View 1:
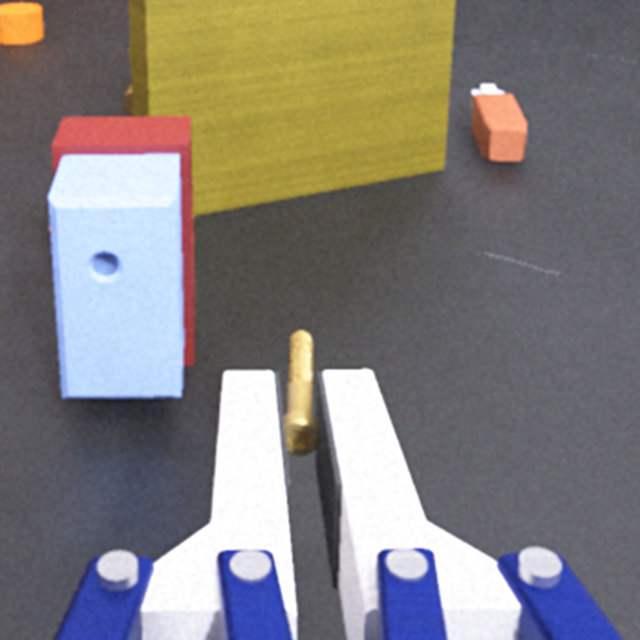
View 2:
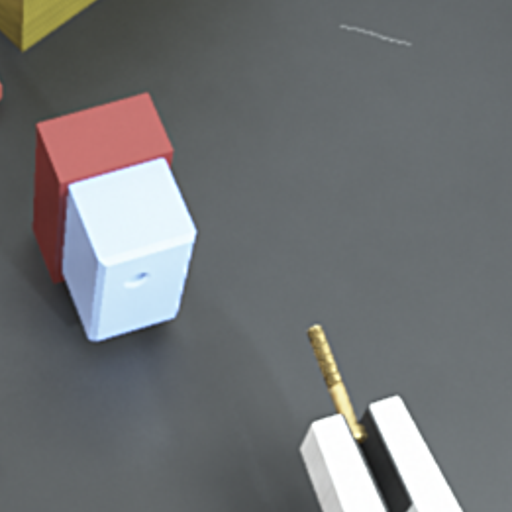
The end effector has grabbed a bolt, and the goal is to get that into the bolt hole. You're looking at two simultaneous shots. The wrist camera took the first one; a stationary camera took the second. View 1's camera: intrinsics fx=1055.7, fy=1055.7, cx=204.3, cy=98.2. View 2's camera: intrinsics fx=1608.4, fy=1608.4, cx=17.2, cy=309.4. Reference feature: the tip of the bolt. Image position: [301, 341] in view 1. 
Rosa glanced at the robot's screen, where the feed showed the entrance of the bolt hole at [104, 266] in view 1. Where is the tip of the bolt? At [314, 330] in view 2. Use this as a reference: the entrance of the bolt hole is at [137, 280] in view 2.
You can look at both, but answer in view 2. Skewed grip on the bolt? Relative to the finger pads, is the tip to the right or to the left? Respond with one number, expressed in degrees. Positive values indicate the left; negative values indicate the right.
-5
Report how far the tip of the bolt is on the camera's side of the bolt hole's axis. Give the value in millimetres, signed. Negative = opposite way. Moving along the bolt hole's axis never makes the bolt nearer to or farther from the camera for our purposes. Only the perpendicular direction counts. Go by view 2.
-12
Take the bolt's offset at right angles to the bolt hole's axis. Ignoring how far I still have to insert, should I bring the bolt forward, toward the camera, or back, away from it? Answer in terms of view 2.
I should bring it forward.
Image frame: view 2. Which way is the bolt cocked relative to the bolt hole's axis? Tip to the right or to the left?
Right
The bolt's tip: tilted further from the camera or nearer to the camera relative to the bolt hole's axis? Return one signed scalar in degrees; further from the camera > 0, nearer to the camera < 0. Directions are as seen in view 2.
6
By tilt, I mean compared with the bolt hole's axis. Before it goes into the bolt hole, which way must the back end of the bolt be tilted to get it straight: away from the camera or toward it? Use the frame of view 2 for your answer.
The back end must be tilted 6° away from the camera.
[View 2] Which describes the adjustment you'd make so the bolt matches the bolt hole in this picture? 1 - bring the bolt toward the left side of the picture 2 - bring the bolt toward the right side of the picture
1
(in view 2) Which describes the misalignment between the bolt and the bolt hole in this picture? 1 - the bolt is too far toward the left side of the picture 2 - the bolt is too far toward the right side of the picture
2
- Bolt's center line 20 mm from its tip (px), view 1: [299, 398]
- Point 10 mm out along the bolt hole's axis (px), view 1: [99, 291]
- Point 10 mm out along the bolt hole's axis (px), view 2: [151, 313]
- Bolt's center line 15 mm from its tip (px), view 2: [333, 381]
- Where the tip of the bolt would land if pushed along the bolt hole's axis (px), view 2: [273, 241]
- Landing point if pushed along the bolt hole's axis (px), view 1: [290, 270]
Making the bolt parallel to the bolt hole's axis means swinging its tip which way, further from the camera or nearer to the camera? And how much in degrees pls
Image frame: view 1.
Nearer, 5 degrees
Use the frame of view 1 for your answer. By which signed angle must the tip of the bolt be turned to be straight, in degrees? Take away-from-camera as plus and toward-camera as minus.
-5°
